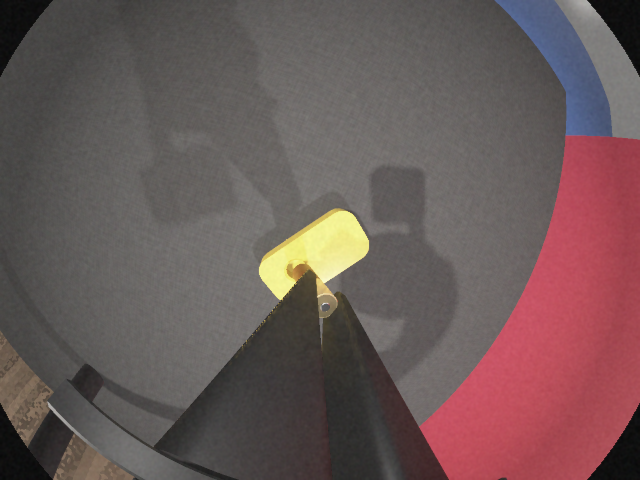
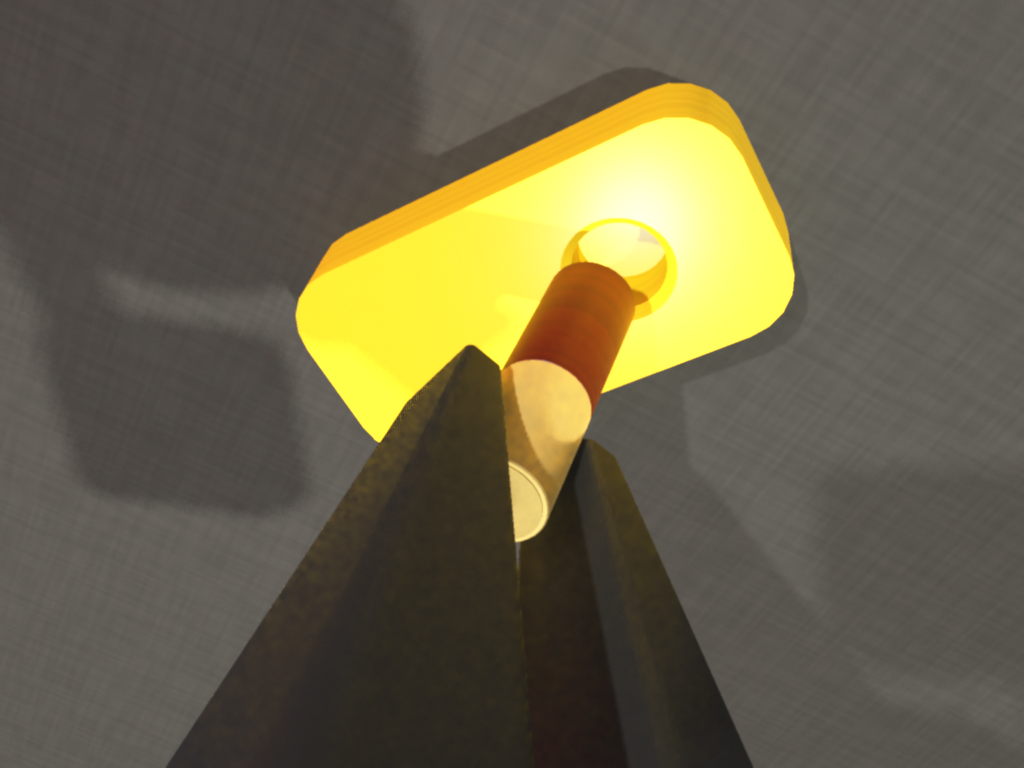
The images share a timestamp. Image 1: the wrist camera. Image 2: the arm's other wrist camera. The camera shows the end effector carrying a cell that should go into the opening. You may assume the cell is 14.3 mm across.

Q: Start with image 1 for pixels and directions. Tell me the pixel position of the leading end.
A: x=302, y=272
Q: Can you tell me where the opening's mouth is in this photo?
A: x=296, y=270
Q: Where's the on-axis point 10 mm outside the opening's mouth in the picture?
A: x=297, y=276
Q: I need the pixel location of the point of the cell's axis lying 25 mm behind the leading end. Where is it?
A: x=311, y=286
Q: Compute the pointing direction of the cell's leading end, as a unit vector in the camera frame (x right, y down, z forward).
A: [-0.30, -0.21, 0.93]
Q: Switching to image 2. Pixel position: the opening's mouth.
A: x=618, y=271
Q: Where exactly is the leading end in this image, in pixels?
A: x=592, y=300
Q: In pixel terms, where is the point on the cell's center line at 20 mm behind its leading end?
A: x=557, y=369
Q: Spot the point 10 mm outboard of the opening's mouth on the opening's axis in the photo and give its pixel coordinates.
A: x=614, y=301
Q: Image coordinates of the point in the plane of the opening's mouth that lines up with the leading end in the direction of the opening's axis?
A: x=595, y=276
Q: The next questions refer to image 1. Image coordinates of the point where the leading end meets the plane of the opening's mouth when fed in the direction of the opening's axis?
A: x=301, y=268
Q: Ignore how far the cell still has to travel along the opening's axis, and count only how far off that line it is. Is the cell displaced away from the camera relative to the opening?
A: No
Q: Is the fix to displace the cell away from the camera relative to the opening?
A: Yes
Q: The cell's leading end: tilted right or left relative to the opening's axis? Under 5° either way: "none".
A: left
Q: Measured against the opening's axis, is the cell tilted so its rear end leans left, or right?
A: right
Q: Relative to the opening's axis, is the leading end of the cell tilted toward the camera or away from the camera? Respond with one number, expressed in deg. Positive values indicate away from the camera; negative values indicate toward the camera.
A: 1.9
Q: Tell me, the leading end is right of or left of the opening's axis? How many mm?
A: 4 mm right
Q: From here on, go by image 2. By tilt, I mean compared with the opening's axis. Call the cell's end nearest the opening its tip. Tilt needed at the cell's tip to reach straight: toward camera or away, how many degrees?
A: Away, 2.9°
